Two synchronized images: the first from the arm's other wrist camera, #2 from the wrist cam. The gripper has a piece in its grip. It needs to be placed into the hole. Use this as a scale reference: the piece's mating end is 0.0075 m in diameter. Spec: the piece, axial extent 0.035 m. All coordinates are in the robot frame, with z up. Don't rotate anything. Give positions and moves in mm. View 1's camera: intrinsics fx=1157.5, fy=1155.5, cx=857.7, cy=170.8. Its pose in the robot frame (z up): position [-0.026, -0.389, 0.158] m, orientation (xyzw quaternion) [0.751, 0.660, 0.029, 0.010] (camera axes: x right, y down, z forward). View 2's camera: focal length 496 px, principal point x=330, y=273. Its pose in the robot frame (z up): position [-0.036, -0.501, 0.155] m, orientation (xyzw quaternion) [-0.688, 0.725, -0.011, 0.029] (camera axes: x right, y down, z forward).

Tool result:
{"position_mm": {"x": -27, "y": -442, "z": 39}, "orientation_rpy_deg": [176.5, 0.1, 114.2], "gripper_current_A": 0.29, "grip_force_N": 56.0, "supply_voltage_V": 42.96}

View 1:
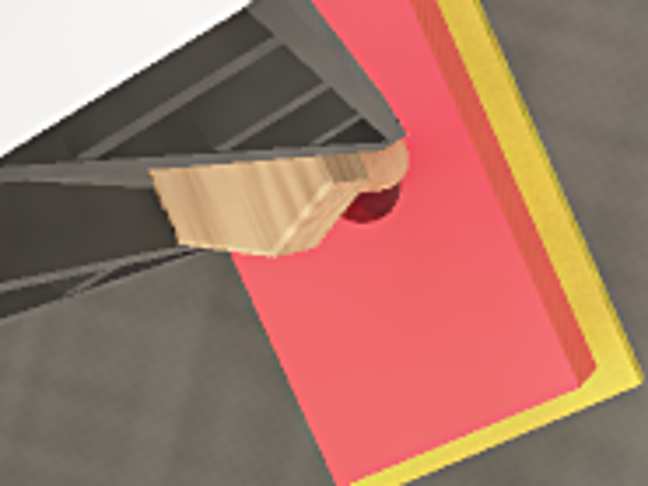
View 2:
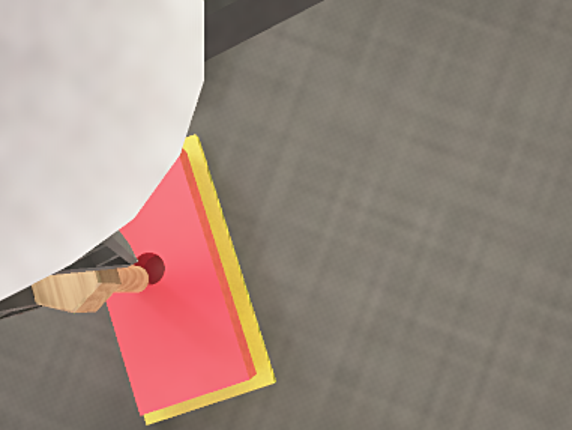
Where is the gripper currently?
{"x": -27, "y": -442, "z": 39}
